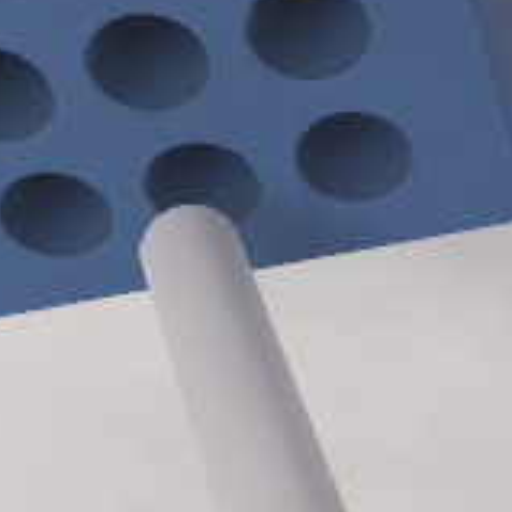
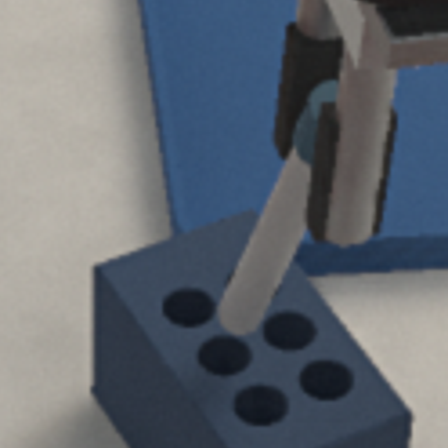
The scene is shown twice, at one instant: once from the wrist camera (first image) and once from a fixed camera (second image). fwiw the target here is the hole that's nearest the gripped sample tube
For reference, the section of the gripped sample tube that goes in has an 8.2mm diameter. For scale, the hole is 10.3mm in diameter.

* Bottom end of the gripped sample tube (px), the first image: x=187, y=241
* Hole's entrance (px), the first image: x=202, y=189
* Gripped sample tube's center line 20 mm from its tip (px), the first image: x=238, y=390
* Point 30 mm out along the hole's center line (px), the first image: x=157, y=446
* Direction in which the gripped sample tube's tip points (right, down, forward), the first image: [-0.31, -0.49, 0.82]
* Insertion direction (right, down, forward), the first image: [0.00, -0.61, 0.80]
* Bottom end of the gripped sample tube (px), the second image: x=238, y=316
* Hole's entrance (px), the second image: x=224, y=355
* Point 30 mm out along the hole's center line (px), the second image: x=230, y=240
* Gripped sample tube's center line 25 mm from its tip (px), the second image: x=269, y=252
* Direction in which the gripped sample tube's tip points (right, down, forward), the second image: [-0.22, 0.52, 0.82]
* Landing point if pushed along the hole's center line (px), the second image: x=236, y=352
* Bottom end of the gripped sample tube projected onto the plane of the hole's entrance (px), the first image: x=200, y=169

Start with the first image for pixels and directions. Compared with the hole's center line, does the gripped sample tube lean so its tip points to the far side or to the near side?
Far side

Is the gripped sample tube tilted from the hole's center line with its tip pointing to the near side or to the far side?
Far side

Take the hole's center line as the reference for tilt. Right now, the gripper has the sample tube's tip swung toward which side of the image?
Left

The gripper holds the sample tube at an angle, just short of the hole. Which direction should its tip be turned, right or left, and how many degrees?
Right, 16 degrees

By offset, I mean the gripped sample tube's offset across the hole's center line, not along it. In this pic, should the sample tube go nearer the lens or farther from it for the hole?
Farther

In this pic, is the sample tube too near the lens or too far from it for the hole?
Too near

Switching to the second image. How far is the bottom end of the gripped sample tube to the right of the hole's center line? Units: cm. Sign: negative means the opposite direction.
0.23

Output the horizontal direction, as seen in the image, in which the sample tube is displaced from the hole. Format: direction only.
right
